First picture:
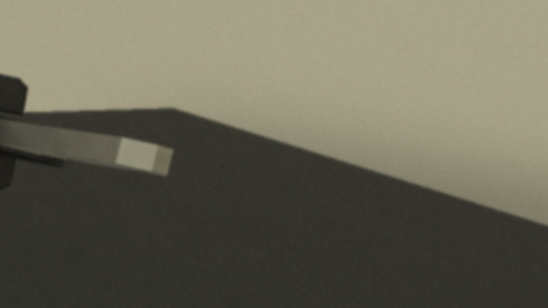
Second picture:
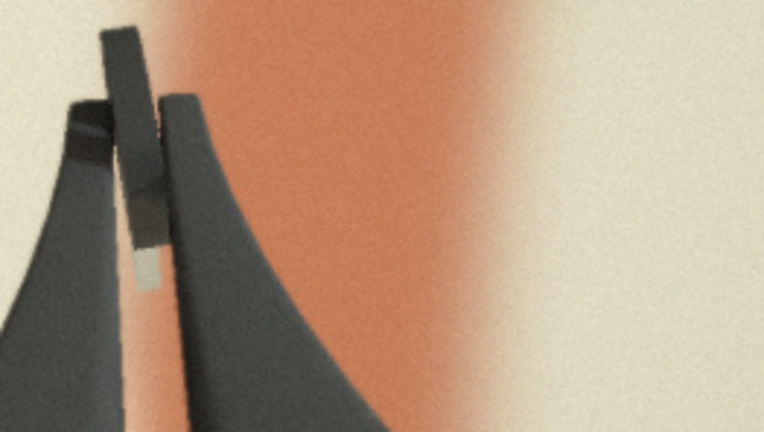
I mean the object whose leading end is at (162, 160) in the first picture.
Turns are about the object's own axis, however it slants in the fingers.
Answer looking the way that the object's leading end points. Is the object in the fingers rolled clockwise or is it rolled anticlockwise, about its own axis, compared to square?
anticlockwise

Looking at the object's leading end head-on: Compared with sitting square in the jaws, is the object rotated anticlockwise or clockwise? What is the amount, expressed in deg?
6 degrees clockwise

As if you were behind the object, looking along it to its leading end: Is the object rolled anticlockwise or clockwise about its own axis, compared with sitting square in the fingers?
anticlockwise

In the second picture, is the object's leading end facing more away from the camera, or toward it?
away

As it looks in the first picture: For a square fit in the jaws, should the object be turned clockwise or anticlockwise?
anticlockwise
